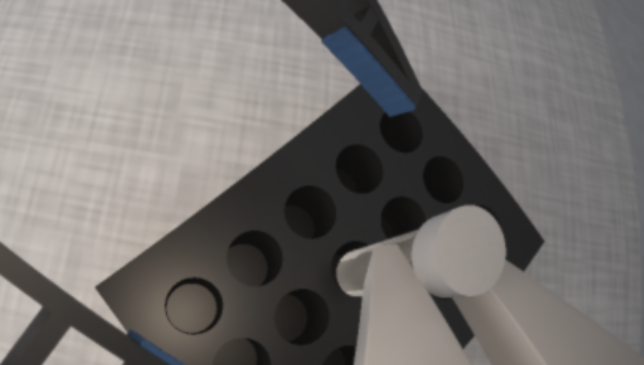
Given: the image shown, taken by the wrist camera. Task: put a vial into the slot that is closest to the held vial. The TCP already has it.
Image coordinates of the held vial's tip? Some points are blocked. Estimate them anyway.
(357, 273)
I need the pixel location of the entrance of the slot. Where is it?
(356, 268)
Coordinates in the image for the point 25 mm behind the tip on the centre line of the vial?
(397, 266)
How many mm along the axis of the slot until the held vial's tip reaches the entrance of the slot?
8 mm
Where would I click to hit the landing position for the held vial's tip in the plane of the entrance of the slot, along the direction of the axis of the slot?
(347, 276)
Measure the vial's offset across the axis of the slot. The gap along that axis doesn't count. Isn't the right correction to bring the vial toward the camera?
No
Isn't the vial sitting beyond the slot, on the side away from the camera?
No
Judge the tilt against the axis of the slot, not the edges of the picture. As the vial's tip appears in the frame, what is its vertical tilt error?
Tip tilted up
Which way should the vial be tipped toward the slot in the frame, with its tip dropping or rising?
dropping
